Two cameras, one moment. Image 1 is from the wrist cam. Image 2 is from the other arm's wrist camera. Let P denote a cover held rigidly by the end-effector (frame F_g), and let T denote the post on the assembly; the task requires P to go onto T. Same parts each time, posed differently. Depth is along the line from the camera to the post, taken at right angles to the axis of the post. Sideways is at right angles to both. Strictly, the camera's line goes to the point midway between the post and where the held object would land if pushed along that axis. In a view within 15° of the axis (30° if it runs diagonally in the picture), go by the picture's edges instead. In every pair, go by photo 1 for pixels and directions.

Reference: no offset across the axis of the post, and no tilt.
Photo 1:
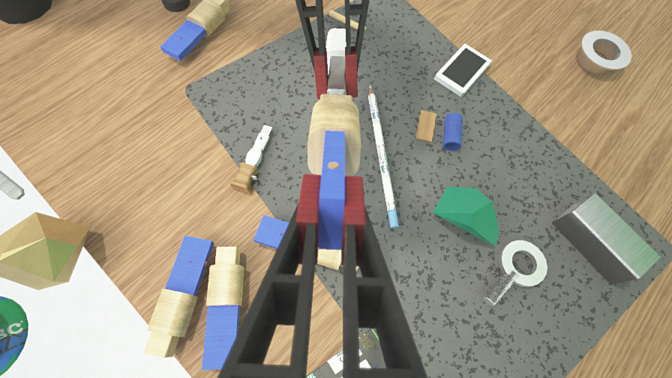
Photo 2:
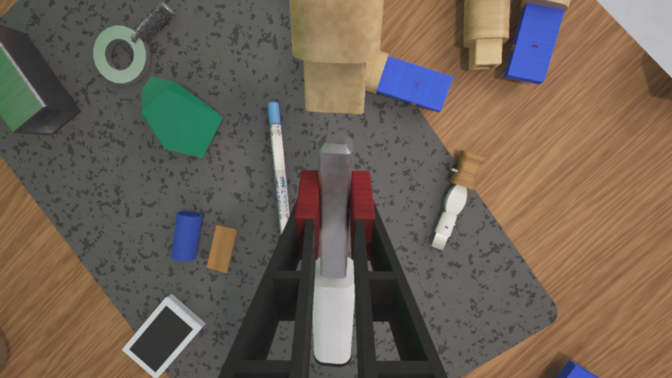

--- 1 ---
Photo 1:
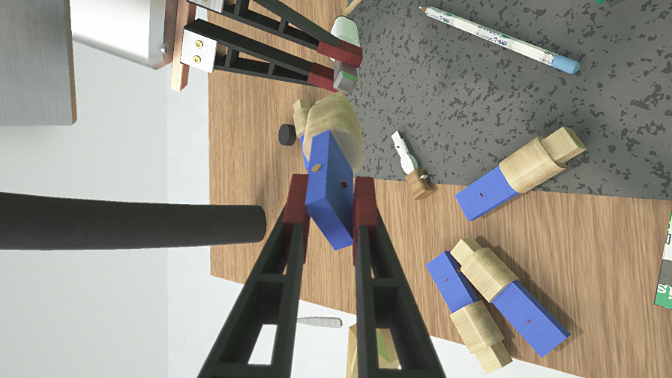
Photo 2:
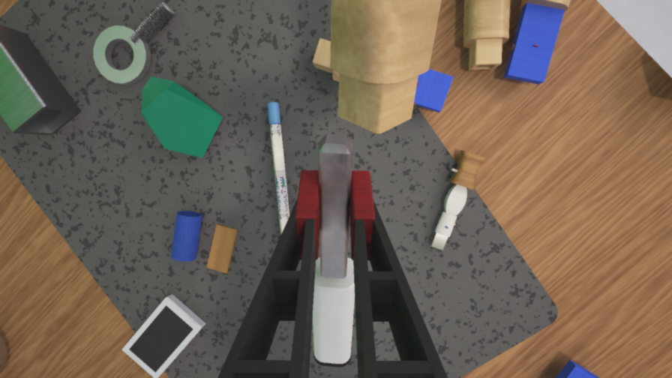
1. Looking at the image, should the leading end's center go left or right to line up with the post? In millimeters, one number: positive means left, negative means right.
-5.0
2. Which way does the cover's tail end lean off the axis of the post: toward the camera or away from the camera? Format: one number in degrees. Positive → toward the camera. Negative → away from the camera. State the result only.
-1
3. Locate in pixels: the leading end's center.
(335, 109)
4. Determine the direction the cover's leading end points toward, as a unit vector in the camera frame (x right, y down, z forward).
[0.01, -0.61, 0.79]

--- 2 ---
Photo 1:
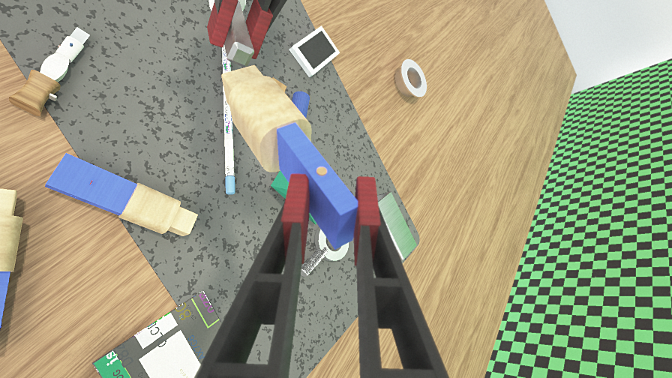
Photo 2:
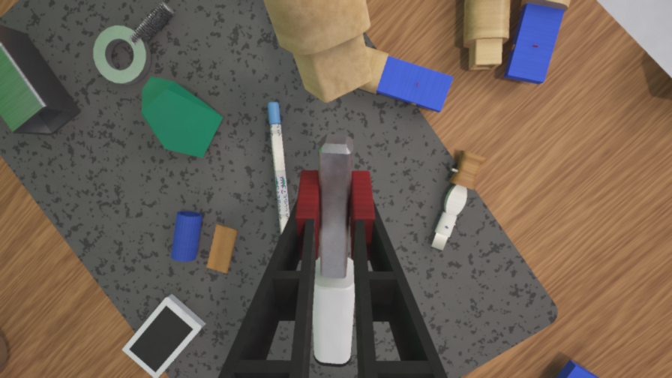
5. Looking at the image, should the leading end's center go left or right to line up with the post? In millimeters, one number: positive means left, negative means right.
-2.9
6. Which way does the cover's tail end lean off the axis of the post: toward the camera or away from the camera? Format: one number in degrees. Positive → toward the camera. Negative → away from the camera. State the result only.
-5
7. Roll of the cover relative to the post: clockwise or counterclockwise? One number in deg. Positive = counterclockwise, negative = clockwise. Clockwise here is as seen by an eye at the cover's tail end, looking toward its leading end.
32
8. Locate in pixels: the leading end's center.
(240, 84)
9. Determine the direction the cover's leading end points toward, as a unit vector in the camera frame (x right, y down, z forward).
[-0.54, -0.70, 0.47]

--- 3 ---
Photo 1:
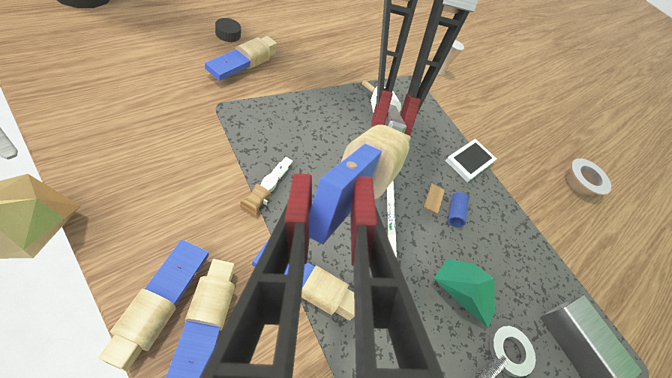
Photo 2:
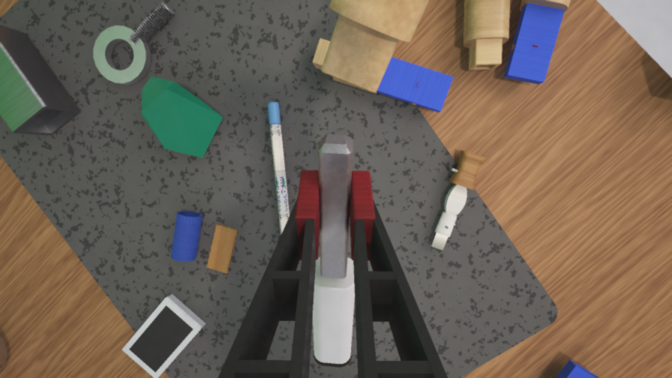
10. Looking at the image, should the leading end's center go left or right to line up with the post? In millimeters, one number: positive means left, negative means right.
-4.1
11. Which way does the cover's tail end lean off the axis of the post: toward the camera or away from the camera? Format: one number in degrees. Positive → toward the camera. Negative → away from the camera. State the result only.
9
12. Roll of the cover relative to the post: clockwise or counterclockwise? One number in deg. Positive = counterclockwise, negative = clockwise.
0
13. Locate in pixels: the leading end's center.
(391, 144)
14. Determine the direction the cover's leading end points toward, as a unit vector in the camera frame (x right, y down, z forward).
[0.38, -0.37, 0.85]
